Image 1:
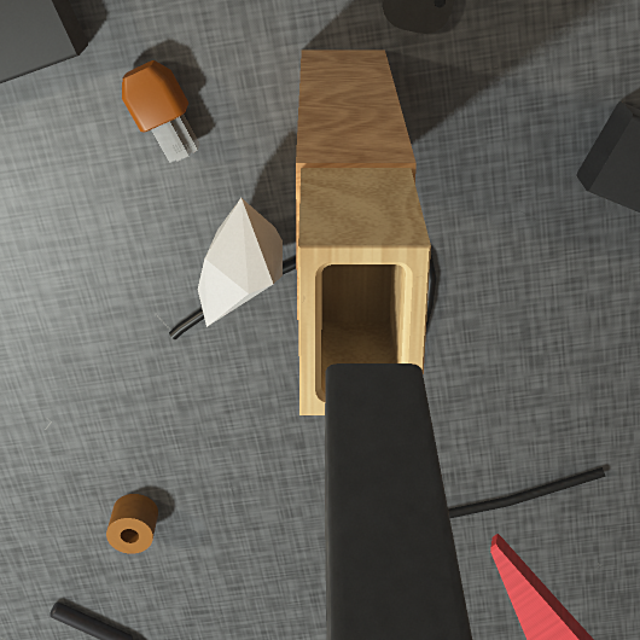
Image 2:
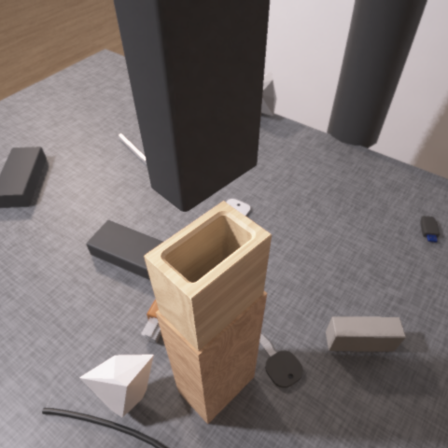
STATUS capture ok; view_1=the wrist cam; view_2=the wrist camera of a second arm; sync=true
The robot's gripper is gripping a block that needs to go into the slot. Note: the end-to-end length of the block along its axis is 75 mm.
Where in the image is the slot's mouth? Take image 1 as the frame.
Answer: (362, 335)

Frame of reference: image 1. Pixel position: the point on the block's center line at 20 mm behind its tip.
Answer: (378, 518)

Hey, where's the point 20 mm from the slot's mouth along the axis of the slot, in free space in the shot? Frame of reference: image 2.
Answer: (207, 207)

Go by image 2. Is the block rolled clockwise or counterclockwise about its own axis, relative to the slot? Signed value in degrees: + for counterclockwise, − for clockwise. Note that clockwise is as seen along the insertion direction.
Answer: 0

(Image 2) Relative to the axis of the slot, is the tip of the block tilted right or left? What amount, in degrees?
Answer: 0°

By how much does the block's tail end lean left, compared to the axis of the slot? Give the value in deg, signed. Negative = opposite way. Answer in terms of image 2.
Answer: 0

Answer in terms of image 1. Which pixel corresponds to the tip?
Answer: (371, 438)

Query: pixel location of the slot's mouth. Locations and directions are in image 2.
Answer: (209, 244)

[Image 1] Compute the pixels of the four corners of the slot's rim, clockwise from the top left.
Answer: (321, 267), (406, 267), (400, 398), (321, 398)

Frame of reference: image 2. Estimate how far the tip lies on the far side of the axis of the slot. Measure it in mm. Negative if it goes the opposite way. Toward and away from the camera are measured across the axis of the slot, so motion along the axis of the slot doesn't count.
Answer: 0

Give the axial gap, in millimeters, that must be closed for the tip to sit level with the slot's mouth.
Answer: 35 mm

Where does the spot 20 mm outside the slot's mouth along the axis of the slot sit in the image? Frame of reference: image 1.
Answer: (367, 390)

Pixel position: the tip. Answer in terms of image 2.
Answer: (205, 174)

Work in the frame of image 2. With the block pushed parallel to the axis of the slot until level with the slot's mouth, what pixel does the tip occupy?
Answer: (209, 244)

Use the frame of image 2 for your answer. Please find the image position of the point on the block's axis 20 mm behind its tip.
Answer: (202, 117)

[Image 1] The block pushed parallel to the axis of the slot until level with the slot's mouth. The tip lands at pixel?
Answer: (362, 335)

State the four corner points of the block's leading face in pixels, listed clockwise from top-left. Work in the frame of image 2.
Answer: (148, 185), (223, 141), (259, 163), (184, 214)

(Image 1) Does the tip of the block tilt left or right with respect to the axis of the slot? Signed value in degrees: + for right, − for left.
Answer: 0
